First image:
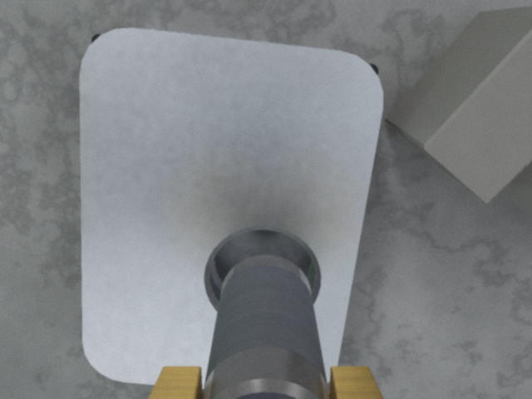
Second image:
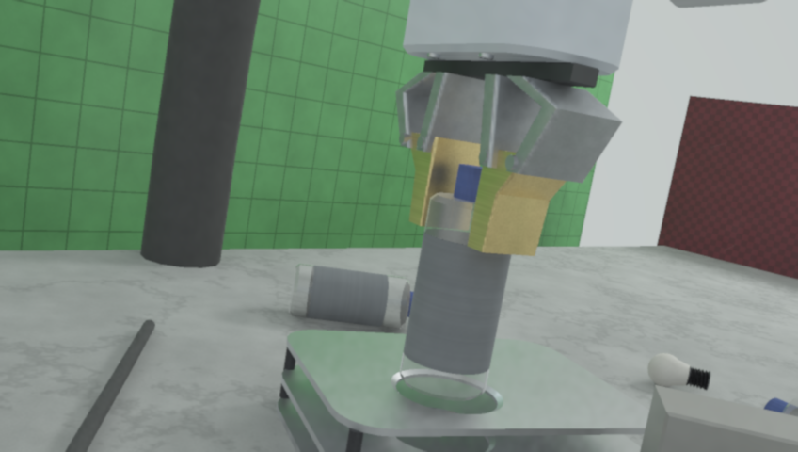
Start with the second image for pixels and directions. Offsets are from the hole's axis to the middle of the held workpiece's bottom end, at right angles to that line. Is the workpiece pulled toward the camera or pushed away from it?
pulled

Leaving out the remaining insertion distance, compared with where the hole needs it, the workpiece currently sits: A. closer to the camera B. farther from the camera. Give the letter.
A

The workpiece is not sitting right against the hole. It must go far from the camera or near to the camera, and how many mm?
Far from the camera, by 3.2 mm.

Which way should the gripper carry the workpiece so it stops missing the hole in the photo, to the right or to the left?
It should carry it to the right.

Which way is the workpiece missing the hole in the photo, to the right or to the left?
It's missing it to the left.
